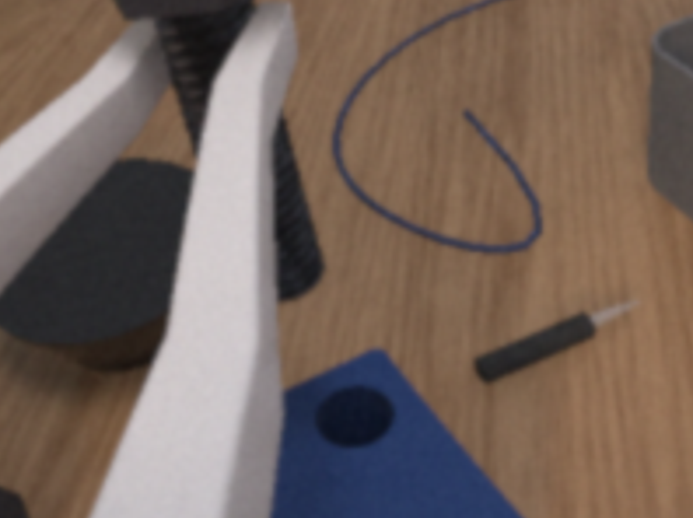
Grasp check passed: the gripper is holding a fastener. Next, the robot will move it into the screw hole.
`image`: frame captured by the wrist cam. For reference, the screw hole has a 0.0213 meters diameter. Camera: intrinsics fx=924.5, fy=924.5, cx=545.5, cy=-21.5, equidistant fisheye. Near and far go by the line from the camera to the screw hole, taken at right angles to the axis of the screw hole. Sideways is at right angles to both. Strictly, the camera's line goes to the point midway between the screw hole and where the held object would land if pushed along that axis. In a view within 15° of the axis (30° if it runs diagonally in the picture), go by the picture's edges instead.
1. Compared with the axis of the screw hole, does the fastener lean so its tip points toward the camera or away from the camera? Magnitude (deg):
0°
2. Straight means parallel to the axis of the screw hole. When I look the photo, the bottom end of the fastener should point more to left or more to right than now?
left
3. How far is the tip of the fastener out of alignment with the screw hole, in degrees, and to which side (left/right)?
2 degrees, right
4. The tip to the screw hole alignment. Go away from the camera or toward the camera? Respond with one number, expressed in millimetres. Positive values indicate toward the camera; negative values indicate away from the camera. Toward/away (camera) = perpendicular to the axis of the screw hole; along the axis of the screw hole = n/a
-1.2
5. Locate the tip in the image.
(283, 274)
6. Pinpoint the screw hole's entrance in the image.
(354, 416)
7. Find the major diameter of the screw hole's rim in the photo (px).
80 px
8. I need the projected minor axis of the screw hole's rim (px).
62 px
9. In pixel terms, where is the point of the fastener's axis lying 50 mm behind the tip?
(225, 87)
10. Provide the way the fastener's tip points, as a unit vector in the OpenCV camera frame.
[0.07, 0.89, 0.46]
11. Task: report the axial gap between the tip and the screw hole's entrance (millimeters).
56.9 mm
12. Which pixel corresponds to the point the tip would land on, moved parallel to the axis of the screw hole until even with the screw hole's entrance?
(329, 426)
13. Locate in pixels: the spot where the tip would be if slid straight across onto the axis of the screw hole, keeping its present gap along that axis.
(313, 263)
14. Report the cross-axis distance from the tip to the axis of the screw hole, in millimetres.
7.1 mm
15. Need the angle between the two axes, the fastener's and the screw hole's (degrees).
2°
